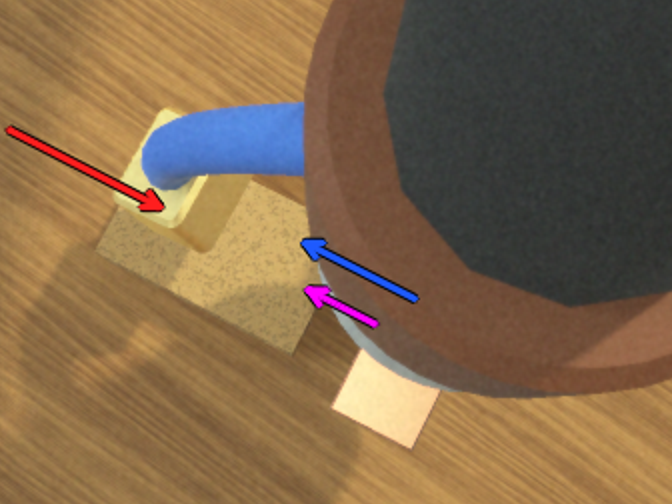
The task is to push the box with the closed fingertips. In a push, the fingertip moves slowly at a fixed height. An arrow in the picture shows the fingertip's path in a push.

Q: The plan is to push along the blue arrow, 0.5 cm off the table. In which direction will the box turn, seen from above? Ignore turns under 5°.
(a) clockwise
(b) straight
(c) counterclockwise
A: c
